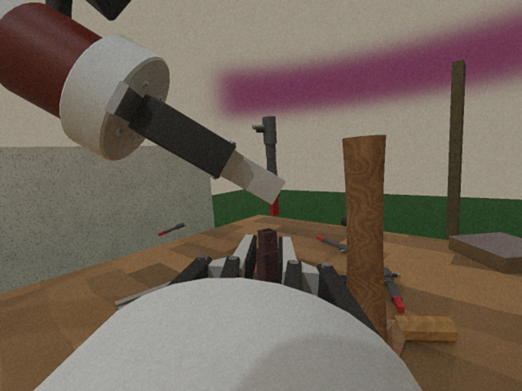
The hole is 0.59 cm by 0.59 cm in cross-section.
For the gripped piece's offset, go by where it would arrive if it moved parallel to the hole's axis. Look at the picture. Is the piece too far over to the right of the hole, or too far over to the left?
right

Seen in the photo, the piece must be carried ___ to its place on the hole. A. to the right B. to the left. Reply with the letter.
B
